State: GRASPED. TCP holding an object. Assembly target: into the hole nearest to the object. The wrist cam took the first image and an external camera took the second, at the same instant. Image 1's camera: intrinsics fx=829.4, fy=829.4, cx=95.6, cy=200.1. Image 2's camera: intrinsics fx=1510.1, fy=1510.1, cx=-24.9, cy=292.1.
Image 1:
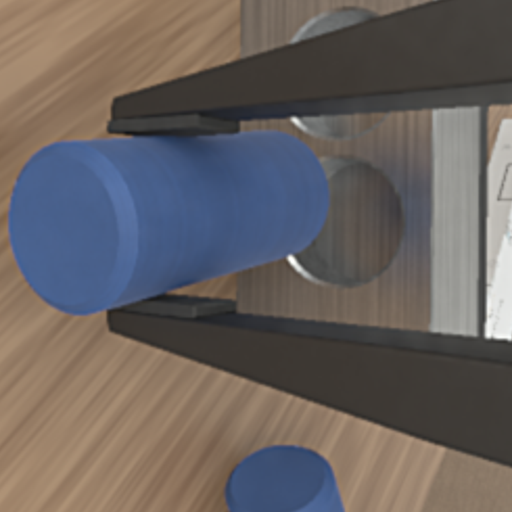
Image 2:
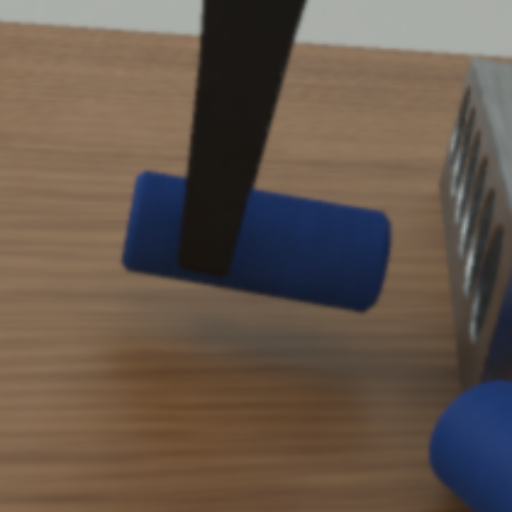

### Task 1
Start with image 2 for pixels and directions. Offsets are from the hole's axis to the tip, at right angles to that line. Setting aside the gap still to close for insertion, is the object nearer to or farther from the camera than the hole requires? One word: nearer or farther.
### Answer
farther
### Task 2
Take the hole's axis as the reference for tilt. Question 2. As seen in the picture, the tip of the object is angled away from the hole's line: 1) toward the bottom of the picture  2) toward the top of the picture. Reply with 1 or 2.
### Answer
2
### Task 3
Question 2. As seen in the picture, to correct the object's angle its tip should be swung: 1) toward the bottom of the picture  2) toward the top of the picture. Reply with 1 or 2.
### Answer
1
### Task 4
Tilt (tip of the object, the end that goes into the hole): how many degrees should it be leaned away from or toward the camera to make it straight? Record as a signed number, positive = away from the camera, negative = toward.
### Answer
-6°
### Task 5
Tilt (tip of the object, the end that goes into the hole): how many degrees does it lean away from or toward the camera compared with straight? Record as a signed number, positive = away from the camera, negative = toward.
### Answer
6°
